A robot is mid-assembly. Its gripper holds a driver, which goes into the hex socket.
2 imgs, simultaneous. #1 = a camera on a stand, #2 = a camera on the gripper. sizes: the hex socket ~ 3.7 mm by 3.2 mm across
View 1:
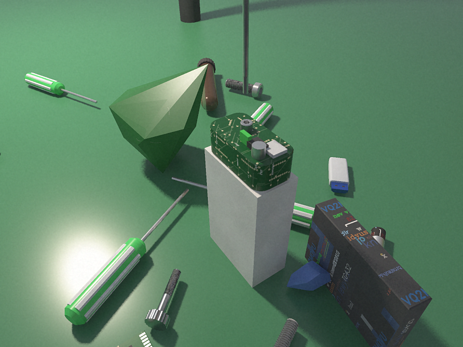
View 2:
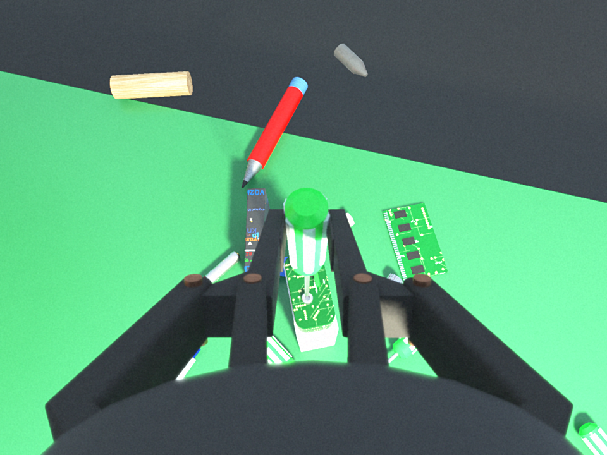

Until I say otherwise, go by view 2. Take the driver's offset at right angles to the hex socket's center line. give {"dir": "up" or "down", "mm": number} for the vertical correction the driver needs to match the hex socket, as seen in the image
{"dir": "up", "mm": 2}
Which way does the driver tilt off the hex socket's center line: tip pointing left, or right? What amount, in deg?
Left, 1.2 deg
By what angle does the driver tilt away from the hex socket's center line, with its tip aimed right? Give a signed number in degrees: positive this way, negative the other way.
-1.2
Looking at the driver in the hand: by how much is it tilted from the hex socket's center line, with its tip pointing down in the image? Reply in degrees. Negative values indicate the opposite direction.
+0.3
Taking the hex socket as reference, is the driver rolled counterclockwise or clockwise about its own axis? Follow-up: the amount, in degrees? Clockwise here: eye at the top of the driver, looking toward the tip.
Can't tell exactly from this view: probably between 25.0 deg clockwise and 27.0 deg counterclockwise. I'd look again from closer, or from another side.
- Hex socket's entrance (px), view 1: (246, 122)
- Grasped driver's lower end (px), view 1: (245, 93)
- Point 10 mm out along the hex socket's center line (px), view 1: (247, 106)
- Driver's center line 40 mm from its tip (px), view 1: (245, 15)
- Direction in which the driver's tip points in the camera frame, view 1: [0.03, 0.76, 0.65]
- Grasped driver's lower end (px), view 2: (307, 294)
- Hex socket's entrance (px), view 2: (307, 297)
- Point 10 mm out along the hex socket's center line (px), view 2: (306, 294)
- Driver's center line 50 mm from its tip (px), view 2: (306, 270)
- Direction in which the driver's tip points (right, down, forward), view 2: [0.01, 0.38, 0.92]
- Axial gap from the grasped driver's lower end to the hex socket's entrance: 17 mm
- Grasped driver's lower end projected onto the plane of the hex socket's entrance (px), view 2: (307, 300)
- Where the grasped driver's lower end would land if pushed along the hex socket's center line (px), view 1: (244, 120)
